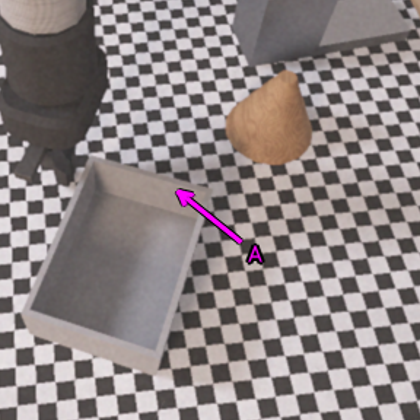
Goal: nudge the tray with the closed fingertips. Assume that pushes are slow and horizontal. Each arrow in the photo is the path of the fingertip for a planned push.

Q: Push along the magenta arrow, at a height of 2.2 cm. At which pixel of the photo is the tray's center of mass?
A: (121, 264)

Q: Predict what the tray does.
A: It slides, and turns counterclockwise by about 20° (seen from above).
